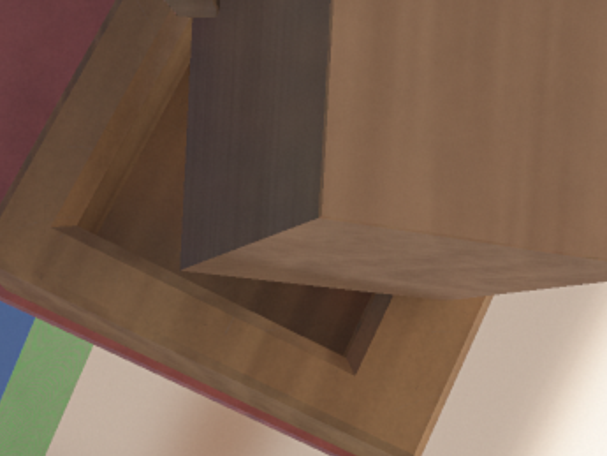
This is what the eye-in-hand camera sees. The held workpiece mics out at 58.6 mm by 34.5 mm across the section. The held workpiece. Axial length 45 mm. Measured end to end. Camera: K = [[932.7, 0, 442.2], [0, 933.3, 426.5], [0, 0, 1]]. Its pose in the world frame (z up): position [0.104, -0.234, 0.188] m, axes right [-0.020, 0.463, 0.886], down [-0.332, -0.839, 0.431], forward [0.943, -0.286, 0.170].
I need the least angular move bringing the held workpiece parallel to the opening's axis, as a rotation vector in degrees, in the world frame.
[-8, -15, -1]
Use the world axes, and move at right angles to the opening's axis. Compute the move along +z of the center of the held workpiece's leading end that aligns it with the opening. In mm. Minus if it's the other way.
-0.5
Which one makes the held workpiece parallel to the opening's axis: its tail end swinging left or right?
Left
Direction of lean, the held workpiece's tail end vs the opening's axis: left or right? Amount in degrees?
16° right
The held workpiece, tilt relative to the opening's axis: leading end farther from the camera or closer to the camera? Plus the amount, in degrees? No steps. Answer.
5° farther
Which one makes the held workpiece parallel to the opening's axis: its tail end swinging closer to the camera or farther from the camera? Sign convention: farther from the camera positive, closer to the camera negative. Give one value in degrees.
5
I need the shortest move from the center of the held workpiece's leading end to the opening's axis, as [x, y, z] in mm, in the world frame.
[-0.8, -1.6, -0.5]
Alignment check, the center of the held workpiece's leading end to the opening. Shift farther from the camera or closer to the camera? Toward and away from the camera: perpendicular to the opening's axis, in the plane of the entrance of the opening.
Closer
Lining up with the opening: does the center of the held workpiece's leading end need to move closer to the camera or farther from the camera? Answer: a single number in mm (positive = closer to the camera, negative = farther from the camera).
1.6
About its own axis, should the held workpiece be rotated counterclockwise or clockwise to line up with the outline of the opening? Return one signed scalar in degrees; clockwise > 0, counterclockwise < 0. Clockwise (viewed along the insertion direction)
24
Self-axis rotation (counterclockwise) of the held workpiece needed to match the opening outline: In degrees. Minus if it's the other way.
-24
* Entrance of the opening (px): (318, 85)
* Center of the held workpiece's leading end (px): (335, 45)
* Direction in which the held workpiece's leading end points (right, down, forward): [-0.47, -0.06, 0.88]
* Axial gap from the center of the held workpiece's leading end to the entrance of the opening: 8.5 mm
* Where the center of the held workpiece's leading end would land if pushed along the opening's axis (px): (327, 76)
